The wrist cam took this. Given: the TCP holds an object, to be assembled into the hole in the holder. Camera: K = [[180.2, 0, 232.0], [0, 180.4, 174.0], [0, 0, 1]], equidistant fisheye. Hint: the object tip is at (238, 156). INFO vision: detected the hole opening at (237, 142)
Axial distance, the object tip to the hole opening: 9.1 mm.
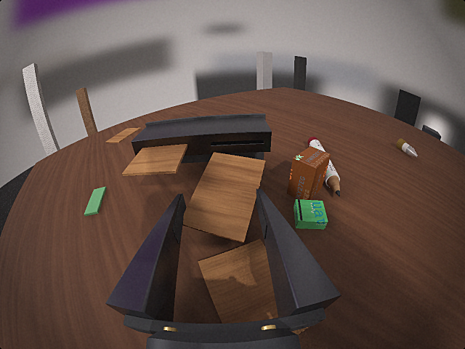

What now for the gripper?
Swing the object's tail end 20° to the right and 17° toward the viewer, pivoting on its tip. Move the object 10 mm toward the viewer. Then slide it straight in.
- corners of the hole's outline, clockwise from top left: (210, 142), (264, 140), (263, 143), (211, 145)
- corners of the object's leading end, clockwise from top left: (213, 152), (265, 160), (265, 162), (214, 153)
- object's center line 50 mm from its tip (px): (220, 206)
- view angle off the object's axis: 49°
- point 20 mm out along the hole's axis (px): (238, 153)
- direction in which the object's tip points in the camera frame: [0.29, -0.77, 0.57]
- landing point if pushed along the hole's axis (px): (238, 152)
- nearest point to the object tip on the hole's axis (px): (238, 147)
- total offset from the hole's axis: 10 mm
